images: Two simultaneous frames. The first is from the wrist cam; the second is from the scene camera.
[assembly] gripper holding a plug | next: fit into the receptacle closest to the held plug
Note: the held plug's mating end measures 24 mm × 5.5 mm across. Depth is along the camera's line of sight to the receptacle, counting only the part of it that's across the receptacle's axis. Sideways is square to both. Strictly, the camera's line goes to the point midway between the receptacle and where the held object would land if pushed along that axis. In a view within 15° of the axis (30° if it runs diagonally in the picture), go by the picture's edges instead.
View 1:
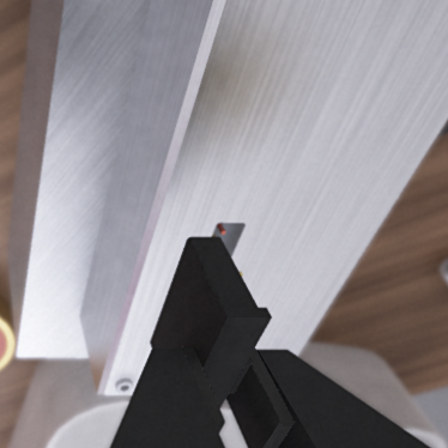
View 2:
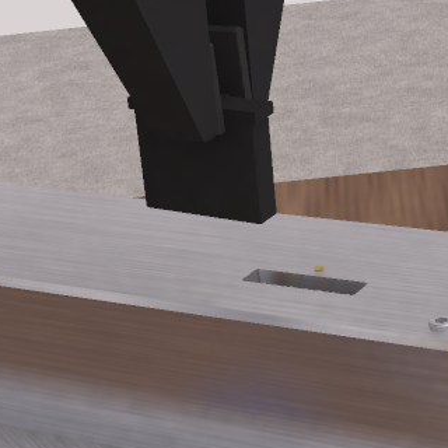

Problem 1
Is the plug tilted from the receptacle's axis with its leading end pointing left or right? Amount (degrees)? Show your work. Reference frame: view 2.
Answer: Leading end at [211, 210]
10 mm back along its center line: [205, 156]
If it were straight, that would be at [202, 156]
The difference has a component of 2.4 px right
At about 5.82 px/mm, that's 2.4 / 5.82 = 0.4 mm
Its back end leans asin(0.4 / 10) = 2° that way, so its leading end points left
Final answer: left, 2°
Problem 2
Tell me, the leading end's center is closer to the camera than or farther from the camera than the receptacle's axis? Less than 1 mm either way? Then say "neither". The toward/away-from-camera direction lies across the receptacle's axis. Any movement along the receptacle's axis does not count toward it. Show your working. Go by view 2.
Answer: View 2: leading end at [211, 210], receptacle at [303, 281]
View 1: leading end at [181, 294], receptacle at [210, 274]
Let g be the gap along the axis, d the offset away from view 2's camera, and s the offset to the right in view 2
s ≈ -14.7 mm
In view 2 it looks 14.3 mm out along the axis: 0.92 g + 0.39 d + 0.01 s = 14.3
In view 1 it looks -5.4 mm across the axis (right is positive): 1.0 d - 0.06 s = -5.4
Solving: g = 18.4 mm, d = -6.3 mm
Final answer: closer
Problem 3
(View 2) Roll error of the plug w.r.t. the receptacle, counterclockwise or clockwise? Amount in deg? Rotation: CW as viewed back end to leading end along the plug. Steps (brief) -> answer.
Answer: Across its leading end, its midline runs from [154, 202] to [269, 219]
Matched to the receptacle, that would run from [154, 201] to [269, 220]
So it's rolled about 1° counterclockwise
Final answer: counterclockwise, 1°
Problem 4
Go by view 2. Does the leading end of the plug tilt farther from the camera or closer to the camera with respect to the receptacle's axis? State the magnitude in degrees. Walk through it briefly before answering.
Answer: If it were straight, the plug would be seen about 70° from end-on
It's seen about 69° from end-on
Its back end leans 70 - 69 = 1° closer to the camera, so its leading end points farther from the camera
Final answer: farther, 1°
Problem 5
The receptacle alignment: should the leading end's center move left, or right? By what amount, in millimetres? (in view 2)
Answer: right, 14.7 mm
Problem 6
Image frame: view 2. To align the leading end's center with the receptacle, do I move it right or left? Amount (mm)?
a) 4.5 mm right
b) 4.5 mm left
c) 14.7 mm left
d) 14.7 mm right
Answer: d
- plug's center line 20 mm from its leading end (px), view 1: [216, 379]
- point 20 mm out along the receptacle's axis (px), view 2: [290, 178]
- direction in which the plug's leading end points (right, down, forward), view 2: [0.06, 0.87, 0.49]
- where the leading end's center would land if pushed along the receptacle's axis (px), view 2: [225, 306]
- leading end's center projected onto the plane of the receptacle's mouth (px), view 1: [156, 237]
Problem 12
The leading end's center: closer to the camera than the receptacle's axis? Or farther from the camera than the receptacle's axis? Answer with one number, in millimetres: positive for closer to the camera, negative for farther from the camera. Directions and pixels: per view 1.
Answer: 14.9
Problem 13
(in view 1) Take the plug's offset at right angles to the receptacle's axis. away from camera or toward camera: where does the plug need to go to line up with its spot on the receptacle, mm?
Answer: away from camera, 14.9 mm
